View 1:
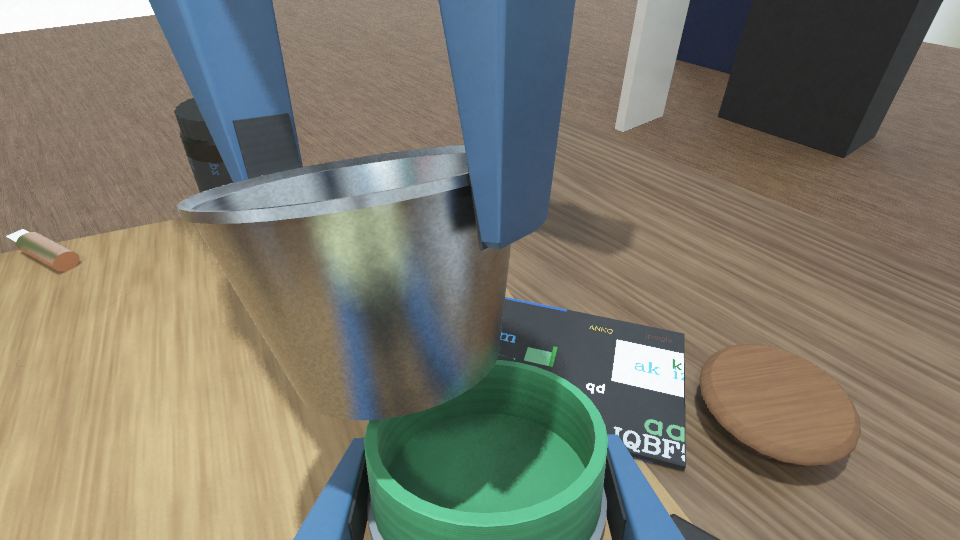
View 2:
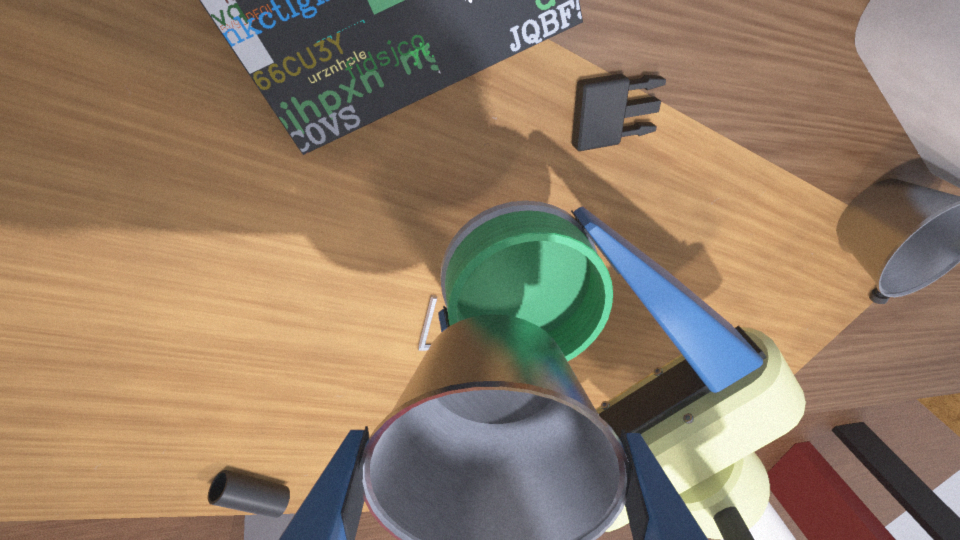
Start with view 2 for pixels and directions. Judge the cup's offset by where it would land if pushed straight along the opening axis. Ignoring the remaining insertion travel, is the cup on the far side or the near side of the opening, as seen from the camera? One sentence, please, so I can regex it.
It is on the far side.
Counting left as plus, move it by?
-19.4 mm
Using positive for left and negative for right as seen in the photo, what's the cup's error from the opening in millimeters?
+19.4 mm
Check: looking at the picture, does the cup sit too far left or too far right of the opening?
Too far left
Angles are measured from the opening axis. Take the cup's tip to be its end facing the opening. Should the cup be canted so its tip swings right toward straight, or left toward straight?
Left
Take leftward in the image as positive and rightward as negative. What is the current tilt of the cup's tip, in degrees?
-8°
